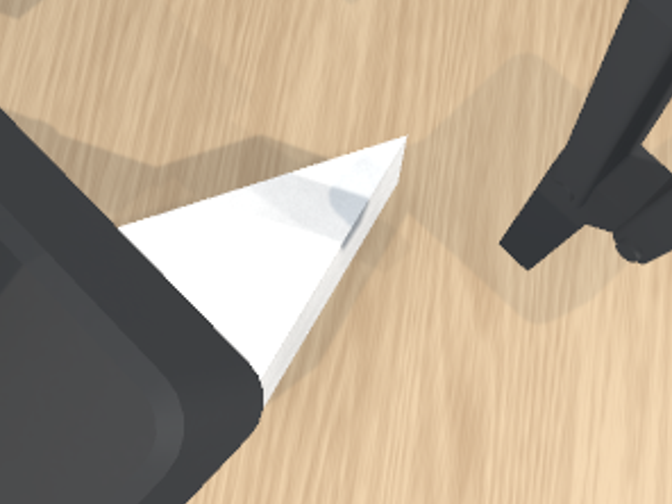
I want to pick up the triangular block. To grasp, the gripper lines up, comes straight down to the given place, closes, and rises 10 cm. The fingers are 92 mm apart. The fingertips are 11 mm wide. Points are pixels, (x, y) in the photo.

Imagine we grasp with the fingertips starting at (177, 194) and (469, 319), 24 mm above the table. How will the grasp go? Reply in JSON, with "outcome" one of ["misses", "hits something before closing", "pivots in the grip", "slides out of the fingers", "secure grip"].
{"outcome": "secure grip"}
